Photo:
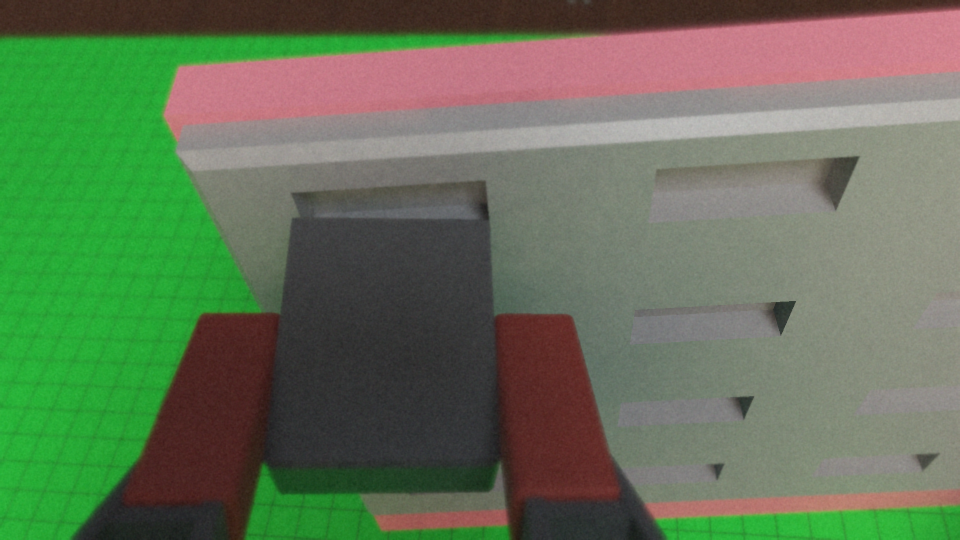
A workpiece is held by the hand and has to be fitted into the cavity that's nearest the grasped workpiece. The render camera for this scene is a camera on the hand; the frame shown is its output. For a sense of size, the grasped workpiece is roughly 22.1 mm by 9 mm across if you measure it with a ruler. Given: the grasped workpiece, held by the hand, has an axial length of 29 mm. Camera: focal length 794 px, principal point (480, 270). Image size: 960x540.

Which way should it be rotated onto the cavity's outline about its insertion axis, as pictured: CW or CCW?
CCW
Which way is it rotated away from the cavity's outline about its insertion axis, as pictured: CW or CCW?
CW
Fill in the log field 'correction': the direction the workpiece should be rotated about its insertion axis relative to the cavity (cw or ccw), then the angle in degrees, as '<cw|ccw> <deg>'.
ccw 8
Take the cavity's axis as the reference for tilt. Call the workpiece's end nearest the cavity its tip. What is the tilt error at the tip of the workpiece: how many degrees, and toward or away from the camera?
4° toward the camera
